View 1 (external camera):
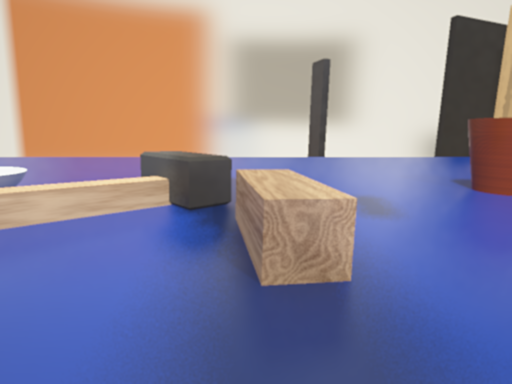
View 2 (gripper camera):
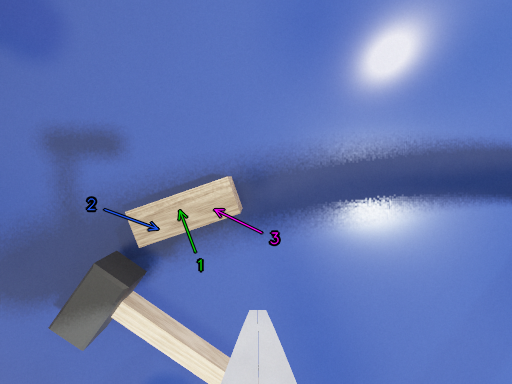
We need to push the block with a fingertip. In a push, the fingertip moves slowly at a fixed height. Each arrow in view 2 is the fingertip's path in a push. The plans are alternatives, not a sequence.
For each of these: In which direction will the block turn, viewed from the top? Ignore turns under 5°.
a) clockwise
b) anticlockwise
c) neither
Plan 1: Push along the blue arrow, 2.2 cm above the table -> b
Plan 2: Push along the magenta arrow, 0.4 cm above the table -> b
